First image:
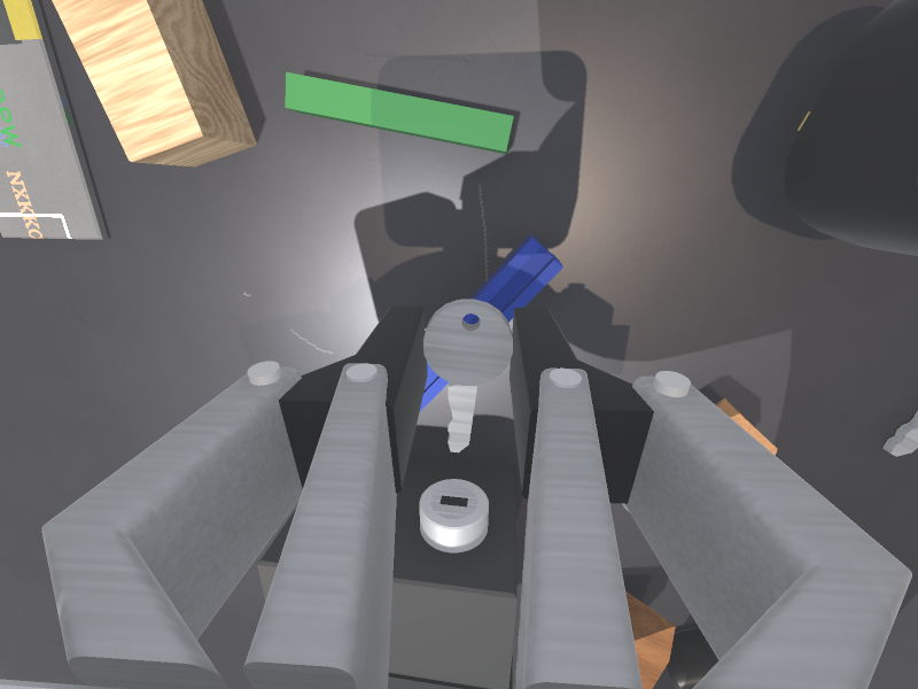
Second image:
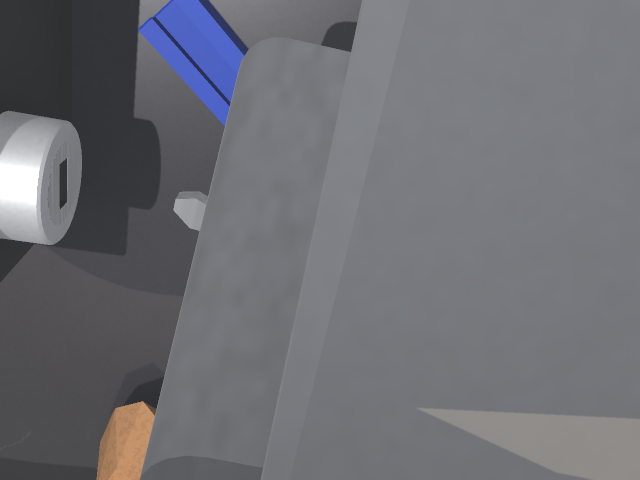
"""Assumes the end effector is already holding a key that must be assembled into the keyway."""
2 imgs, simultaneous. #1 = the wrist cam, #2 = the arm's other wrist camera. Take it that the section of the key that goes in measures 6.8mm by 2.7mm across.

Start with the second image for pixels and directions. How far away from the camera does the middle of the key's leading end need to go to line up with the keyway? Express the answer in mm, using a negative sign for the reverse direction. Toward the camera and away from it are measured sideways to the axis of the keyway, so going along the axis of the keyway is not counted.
-0.2
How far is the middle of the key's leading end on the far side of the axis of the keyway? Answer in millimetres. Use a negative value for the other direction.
0.2
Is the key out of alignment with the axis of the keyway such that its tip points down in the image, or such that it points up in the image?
up
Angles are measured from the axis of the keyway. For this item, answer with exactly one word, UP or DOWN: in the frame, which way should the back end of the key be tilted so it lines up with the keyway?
UP
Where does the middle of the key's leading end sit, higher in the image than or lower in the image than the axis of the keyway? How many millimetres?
0.0 mm
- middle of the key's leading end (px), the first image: (454, 448)
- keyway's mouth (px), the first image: (454, 501)
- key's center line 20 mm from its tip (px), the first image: (463, 382)
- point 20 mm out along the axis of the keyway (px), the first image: (454, 438)
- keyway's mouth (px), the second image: (63, 183)
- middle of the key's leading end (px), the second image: (176, 200)
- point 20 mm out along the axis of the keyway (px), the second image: (196, 204)
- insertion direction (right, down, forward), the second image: [-0.98, -0.14, -0.17]
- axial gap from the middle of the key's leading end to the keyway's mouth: 16.9 mm
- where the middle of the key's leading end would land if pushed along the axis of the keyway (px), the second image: (63, 183)
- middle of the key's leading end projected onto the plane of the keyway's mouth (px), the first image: (454, 500)
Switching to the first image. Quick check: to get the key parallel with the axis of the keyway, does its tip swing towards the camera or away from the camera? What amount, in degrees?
5° towards
